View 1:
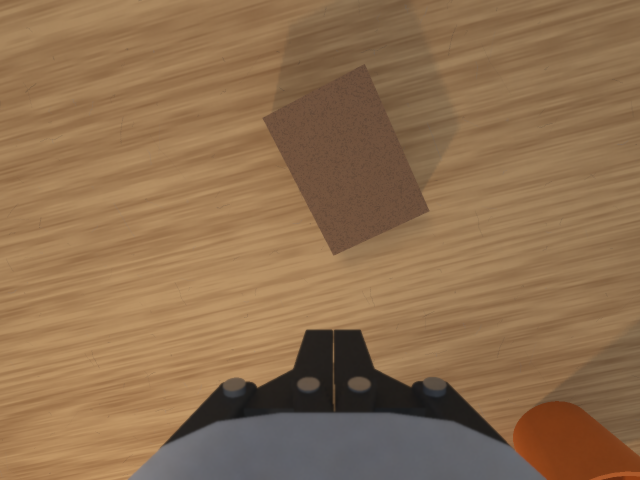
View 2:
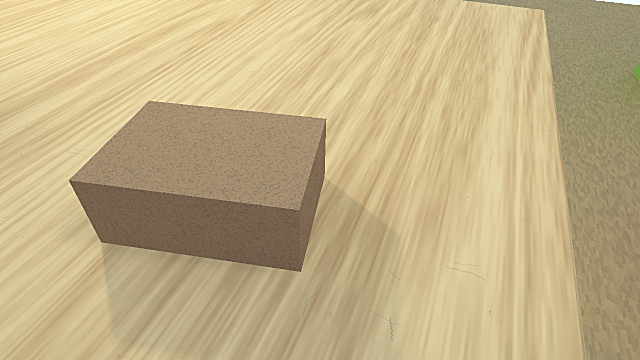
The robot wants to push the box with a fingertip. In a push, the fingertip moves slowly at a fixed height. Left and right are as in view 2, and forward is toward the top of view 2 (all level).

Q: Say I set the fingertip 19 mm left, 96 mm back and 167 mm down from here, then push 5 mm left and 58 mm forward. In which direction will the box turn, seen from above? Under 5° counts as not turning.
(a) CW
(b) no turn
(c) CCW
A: a
